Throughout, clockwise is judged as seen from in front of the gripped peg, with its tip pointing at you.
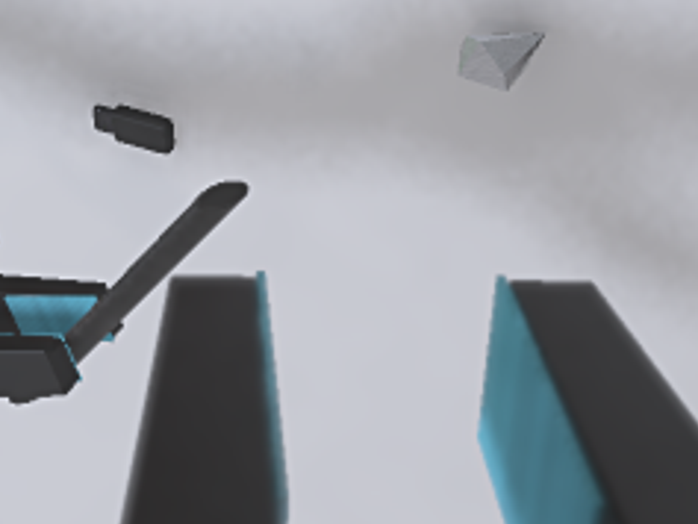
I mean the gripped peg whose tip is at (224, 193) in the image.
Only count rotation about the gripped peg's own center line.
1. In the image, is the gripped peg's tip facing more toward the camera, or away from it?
Toward

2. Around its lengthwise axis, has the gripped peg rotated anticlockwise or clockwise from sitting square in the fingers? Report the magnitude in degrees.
Clockwise, 20°

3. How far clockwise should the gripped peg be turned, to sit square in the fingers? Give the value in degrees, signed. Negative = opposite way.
-20
